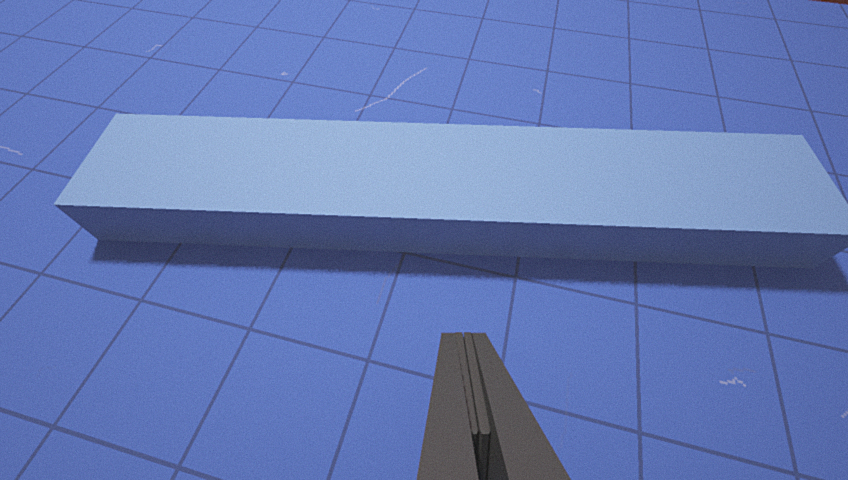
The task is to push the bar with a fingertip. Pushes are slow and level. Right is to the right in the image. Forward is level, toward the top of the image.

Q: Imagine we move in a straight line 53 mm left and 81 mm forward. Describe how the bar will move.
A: It slides, and turns clockwise by about 20° (seen from above).

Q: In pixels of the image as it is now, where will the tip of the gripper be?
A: (312, 139)
